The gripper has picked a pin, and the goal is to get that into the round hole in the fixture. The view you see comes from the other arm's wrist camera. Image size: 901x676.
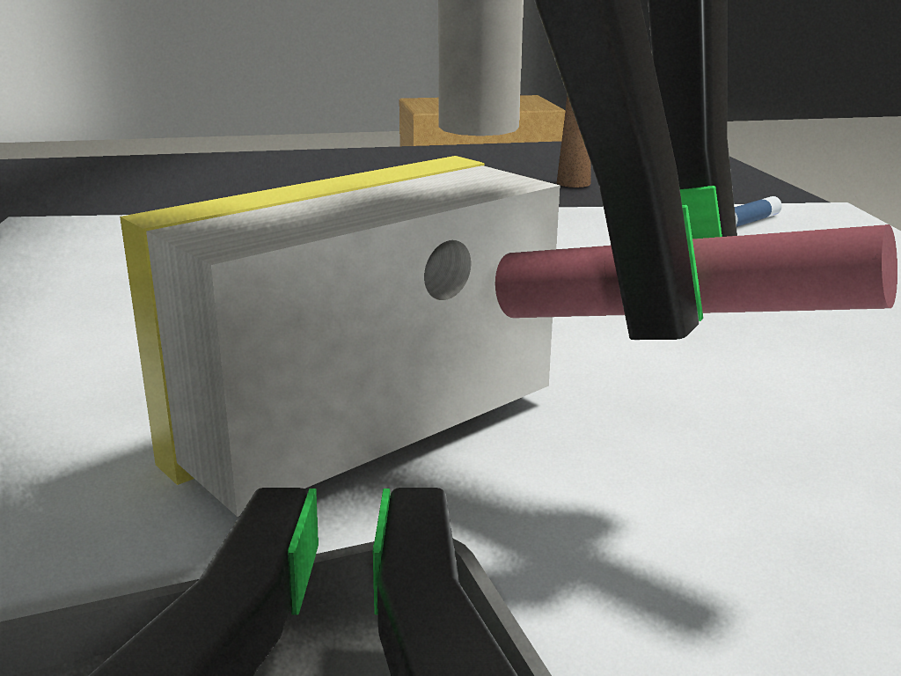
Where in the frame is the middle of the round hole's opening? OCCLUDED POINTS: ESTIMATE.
(448, 270)

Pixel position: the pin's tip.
(512, 285)

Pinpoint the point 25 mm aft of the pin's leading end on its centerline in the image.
(623, 279)

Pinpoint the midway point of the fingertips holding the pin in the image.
(688, 307)

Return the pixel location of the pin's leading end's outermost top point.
(515, 253)

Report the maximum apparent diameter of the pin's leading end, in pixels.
65

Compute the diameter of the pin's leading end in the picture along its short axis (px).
34

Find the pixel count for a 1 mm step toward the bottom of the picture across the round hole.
4.4

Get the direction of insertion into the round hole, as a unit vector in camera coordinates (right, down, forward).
[-0.66, -0.30, 0.69]

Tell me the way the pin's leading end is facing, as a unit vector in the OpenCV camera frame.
[-0.81, 0.01, 0.58]

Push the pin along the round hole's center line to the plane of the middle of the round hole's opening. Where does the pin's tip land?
(448, 261)

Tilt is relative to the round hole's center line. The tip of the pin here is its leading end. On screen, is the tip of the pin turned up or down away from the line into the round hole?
down

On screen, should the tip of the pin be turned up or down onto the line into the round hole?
up

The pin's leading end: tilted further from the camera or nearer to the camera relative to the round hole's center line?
nearer

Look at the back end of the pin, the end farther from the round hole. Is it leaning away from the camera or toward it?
Away

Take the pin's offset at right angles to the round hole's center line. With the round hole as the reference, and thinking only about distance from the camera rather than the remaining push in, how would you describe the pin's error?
Closer to the camera than the target

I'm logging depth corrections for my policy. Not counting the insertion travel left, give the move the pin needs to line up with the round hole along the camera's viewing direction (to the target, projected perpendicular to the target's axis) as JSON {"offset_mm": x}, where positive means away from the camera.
{"offset_mm": 1.0}
